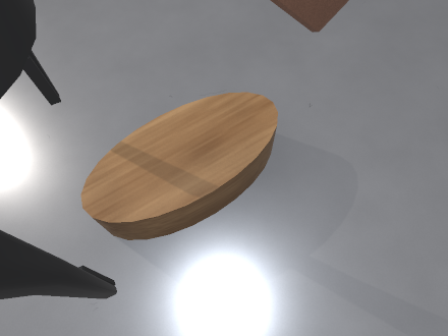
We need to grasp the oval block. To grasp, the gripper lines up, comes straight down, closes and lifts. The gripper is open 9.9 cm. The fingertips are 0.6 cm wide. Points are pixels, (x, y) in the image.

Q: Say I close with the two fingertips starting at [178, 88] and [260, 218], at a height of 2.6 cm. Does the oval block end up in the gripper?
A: Yes.
